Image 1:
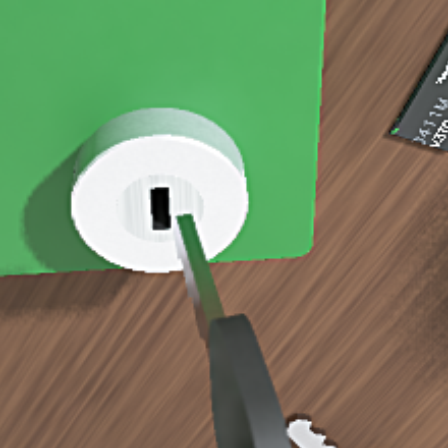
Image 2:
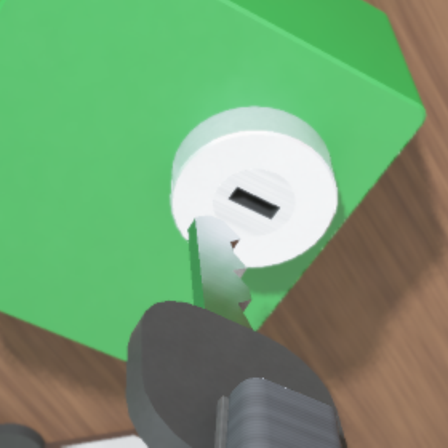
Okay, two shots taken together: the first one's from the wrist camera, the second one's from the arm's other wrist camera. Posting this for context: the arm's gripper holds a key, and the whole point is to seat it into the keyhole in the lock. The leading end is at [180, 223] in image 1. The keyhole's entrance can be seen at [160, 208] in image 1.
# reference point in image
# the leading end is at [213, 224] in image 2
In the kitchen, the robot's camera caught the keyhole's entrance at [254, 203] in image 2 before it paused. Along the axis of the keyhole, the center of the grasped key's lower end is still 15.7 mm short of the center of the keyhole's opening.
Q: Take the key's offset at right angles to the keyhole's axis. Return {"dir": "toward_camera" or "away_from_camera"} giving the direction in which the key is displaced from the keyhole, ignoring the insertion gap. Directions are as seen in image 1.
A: {"dir": "toward_camera"}
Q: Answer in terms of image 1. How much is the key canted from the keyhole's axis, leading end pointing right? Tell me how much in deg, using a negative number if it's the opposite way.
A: -9
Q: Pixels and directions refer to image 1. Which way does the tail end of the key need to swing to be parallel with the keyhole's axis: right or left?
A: Left
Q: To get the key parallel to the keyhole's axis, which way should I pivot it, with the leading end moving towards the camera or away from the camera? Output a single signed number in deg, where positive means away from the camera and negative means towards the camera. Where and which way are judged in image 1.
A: -2
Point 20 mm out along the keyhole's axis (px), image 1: [162, 297]
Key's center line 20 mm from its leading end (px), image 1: [210, 322]
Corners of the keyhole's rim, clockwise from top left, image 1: [149, 187], [168, 186], [171, 229], [152, 230]
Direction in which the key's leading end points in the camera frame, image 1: [-0.28, -0.53, 0.80]
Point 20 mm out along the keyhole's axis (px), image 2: [260, 282]
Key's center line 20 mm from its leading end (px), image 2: [224, 299]
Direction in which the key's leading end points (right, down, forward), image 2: [-0.12, -0.33, 0.94]
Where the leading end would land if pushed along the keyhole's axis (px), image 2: [212, 165]
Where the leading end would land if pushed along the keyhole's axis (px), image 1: [177, 157]
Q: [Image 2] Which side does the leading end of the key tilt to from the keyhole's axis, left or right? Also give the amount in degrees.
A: 4° left
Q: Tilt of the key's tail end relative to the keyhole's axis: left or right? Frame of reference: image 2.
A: Right
